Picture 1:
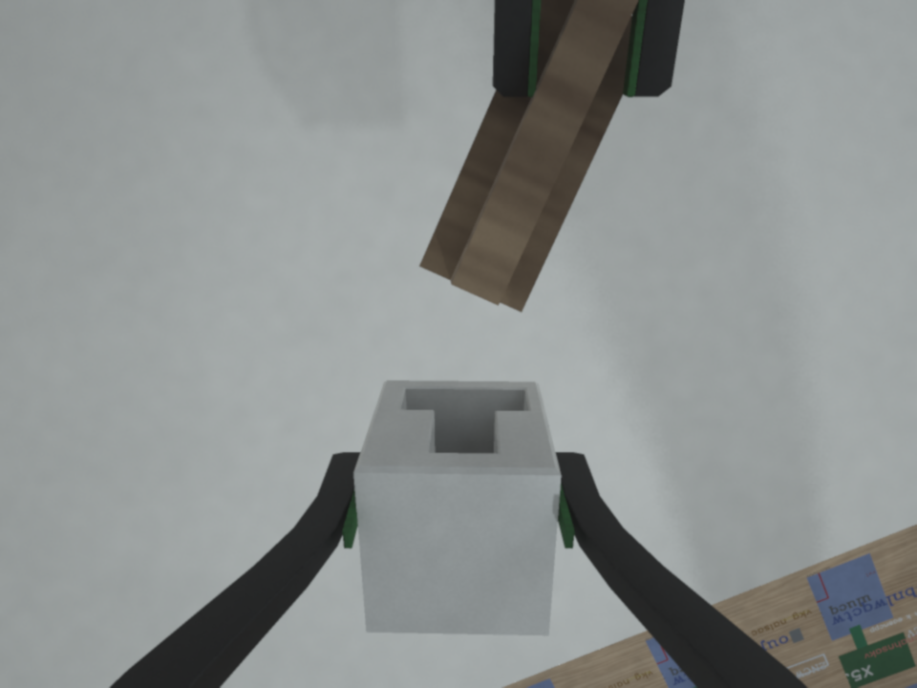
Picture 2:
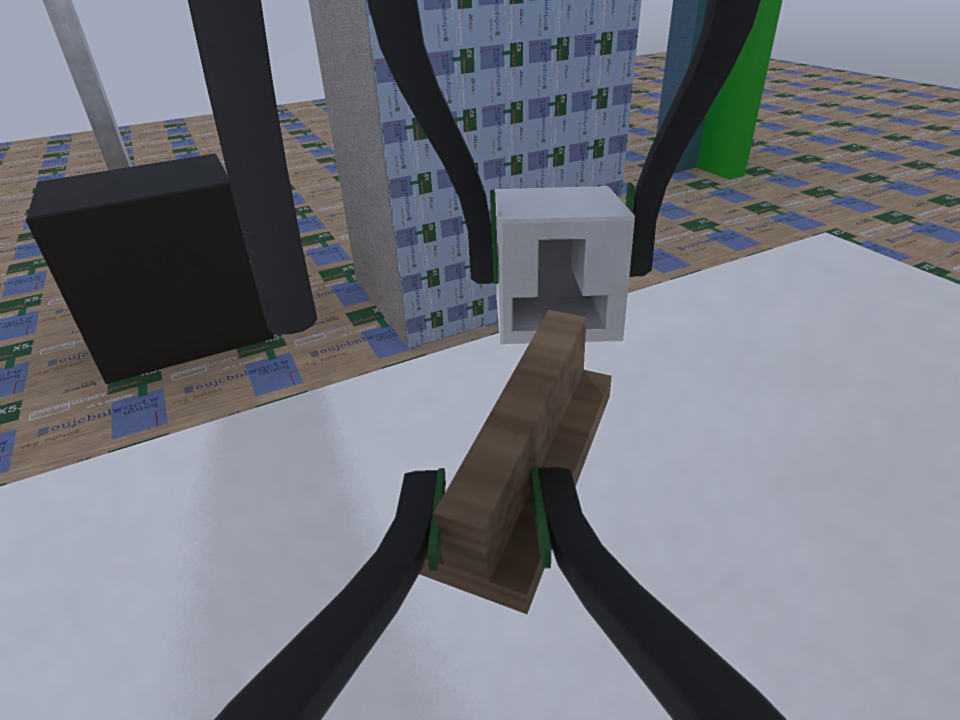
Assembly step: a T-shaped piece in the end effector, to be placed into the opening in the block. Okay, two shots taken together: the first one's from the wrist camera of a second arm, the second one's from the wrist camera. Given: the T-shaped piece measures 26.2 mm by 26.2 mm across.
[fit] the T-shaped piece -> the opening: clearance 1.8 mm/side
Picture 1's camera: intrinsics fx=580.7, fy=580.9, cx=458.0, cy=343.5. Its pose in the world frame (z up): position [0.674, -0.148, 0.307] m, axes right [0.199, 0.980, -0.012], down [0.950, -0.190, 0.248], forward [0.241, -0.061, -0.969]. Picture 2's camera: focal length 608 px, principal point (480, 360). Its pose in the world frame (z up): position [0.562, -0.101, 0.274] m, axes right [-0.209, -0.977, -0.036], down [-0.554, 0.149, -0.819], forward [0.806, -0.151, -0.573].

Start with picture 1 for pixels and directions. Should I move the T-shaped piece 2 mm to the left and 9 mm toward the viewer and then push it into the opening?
Not yet. Swing the T-shaped piece's rear end 24° to the left and 14° toward the viewer, pivoting on its tip. Then make that move, and slide it straight in.
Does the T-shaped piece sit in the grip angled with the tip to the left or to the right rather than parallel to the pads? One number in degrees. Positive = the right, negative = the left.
-24
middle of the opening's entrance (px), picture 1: (464, 416)
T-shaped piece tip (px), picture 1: (471, 291)
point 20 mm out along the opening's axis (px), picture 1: (464, 333)
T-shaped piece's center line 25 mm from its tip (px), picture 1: (519, 186)
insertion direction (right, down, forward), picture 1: [0.00, 0.93, 0.37]
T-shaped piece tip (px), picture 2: (566, 351)
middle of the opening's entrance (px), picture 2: (560, 286)
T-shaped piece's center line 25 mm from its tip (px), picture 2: (536, 412)
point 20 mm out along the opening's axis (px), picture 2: (569, 312)
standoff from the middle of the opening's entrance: 27 mm
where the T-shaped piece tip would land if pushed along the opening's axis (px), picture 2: (555, 312)
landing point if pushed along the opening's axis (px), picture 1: (470, 399)
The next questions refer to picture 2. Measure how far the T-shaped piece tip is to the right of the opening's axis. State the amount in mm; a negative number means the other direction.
-4
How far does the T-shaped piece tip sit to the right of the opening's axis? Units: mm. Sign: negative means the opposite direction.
-4
